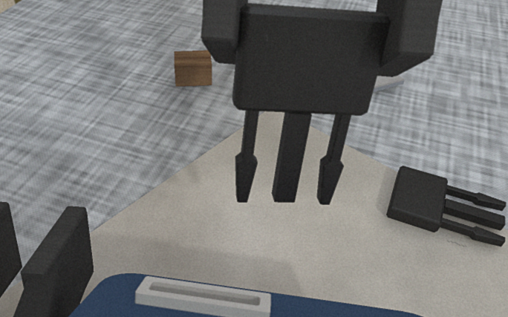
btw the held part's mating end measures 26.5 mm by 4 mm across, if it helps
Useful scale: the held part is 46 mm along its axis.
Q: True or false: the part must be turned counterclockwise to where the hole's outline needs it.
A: False
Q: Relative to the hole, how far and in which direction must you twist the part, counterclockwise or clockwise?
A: Twist it 13° clockwise.
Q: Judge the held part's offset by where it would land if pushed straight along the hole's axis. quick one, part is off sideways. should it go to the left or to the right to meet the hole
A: to the left
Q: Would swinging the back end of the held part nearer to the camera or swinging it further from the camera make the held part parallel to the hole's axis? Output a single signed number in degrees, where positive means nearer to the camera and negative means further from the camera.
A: -18
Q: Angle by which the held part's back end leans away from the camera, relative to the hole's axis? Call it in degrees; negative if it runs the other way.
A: -18
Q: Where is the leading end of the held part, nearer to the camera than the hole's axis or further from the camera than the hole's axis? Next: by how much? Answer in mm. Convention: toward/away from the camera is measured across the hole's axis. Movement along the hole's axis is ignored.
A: Further, 11.2 mm
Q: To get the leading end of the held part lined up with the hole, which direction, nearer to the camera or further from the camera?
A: Nearer
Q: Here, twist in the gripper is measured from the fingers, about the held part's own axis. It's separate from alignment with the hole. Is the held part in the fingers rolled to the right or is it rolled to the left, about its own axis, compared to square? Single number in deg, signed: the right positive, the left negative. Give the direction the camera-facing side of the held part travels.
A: 12
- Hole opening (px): (204, 293)
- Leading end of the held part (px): (282, 199)
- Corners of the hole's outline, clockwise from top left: (153, 281), (260, 296), (259, 306), (147, 289)
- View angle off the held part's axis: 58°
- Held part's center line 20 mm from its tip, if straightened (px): (292, 120)
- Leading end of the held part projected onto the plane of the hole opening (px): (271, 282)
